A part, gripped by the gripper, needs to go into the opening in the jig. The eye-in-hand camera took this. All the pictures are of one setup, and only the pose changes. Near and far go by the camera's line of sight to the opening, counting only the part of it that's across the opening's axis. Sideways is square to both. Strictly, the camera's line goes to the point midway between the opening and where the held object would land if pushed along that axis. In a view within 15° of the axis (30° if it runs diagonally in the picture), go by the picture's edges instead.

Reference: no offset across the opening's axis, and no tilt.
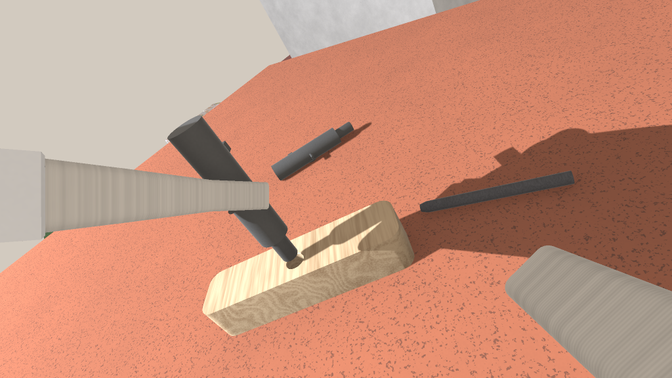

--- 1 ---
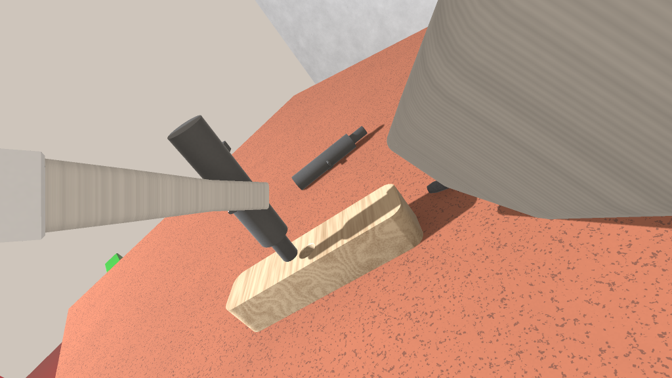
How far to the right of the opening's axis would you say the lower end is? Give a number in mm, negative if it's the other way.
-6.9

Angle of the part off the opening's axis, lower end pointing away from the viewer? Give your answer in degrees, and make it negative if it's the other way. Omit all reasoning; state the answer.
9

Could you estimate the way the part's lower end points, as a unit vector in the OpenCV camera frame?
[0.45, 0.72, 0.53]

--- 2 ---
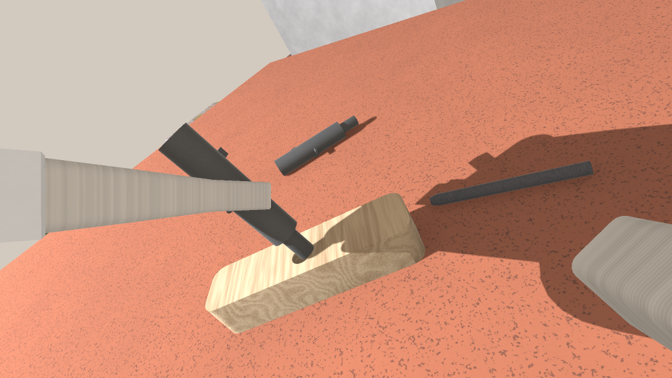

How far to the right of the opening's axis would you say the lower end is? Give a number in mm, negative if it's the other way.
3.0

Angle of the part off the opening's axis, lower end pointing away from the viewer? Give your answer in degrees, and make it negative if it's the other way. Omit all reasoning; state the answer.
-11

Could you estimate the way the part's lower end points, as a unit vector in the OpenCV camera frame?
[0.66, 0.65, 0.38]

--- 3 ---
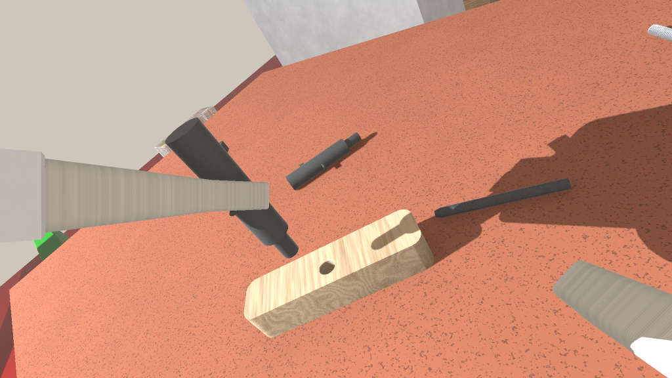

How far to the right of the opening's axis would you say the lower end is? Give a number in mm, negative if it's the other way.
-8.5

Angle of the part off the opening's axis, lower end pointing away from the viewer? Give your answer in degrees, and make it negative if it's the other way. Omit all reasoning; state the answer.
2

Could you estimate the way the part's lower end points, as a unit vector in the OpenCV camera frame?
[0.46, 0.68, 0.57]

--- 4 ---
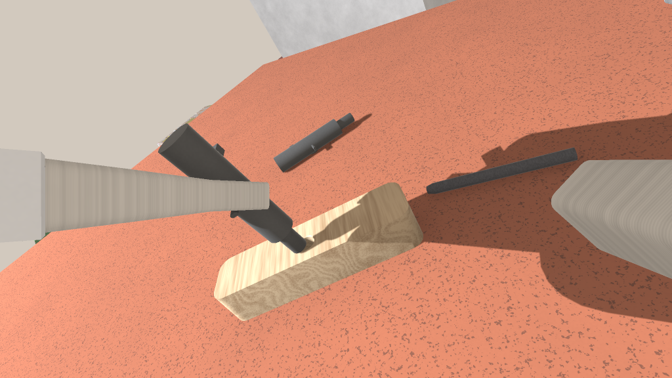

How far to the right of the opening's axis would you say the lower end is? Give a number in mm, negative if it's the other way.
-3.0

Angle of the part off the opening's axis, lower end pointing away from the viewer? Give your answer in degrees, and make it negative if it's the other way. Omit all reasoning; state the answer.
1

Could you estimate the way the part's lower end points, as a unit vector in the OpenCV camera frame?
[0.55, 0.61, 0.57]

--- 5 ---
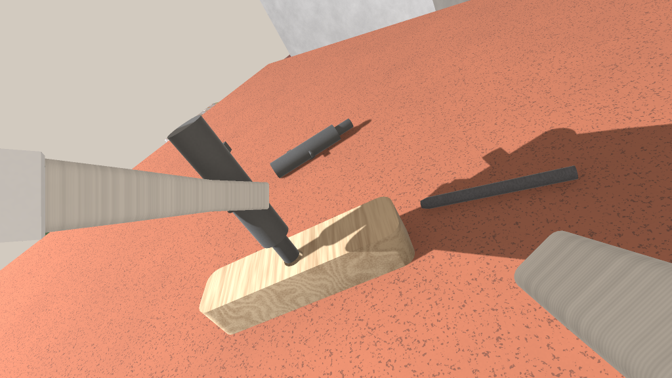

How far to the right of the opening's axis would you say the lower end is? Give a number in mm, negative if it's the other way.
-0.2

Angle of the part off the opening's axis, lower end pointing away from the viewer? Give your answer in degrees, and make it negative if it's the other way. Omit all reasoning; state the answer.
-3

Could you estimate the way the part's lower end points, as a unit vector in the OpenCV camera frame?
[0.47, 0.73, 0.49]

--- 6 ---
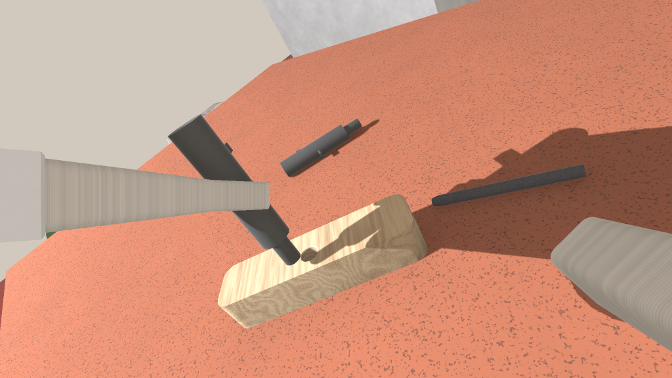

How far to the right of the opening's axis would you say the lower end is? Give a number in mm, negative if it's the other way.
-7.3

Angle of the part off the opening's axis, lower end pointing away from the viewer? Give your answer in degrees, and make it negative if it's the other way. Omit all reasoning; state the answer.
-6

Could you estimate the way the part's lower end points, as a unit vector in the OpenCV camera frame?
[0.49, 0.75, 0.43]

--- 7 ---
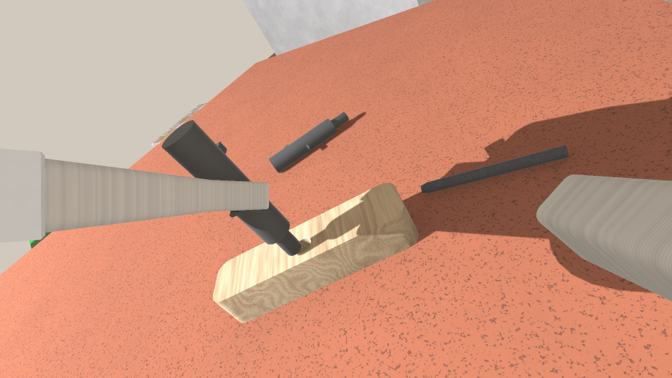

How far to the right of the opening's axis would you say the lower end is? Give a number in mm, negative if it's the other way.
-4.0

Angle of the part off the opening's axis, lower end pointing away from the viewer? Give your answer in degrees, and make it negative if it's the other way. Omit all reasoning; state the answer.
2

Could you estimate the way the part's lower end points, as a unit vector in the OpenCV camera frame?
[0.49, 0.64, 0.58]
